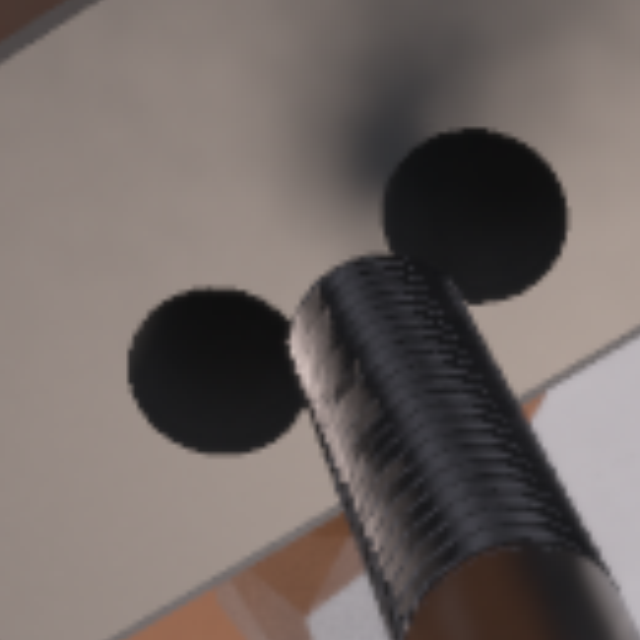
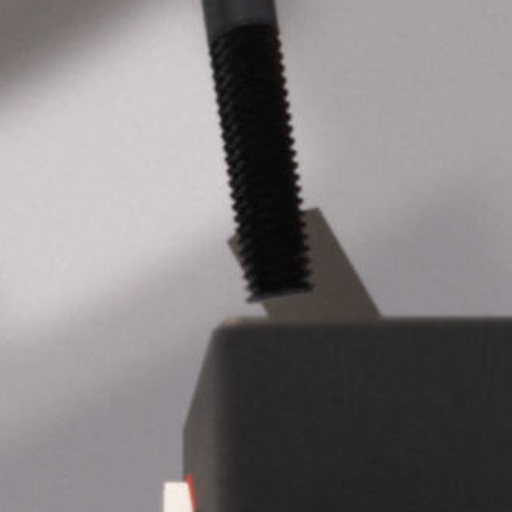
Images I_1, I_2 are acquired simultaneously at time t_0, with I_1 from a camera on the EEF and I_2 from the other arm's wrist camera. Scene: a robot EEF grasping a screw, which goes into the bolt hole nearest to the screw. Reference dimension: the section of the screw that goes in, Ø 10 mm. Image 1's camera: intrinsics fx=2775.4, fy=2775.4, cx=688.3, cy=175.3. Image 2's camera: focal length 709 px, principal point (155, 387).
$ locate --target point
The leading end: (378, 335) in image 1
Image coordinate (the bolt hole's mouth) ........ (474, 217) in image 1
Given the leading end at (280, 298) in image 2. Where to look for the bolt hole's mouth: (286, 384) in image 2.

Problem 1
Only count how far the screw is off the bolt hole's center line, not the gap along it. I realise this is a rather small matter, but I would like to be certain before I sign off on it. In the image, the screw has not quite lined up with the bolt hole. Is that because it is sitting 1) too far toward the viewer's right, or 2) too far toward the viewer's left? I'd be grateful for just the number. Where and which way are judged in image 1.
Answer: 2
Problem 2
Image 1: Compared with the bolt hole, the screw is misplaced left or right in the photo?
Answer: Left
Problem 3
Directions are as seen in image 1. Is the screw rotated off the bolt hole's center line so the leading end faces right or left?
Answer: left
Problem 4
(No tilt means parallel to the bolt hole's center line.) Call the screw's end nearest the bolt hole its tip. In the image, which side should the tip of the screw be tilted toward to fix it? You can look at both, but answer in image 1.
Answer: Right
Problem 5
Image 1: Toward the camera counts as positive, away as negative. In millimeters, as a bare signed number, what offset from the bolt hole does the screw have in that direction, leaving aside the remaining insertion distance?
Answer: -3.0
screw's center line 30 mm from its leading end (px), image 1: (492, 593)
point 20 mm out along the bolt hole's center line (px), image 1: (446, 351)
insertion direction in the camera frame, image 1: [0.00, -0.33, 0.95]
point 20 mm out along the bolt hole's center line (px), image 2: (281, 235)
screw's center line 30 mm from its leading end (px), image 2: (248, 76)
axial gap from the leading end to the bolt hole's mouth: 12.9 mm
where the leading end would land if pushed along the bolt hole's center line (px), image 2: (284, 391)
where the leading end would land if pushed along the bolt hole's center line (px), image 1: (402, 250)
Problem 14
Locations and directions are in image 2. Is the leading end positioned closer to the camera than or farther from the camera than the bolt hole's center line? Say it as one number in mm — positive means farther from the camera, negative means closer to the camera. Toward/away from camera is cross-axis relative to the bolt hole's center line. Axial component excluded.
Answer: 4.7
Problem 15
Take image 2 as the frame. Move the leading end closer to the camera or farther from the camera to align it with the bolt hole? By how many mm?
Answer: closer, 4.7 mm
